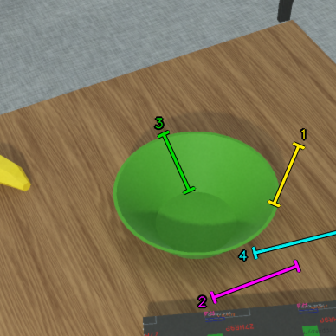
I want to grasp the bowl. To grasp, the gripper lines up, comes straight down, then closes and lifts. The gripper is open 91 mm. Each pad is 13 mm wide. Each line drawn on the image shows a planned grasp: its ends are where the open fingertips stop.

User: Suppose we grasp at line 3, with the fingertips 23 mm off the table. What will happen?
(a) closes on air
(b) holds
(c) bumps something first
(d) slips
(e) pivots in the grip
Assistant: e
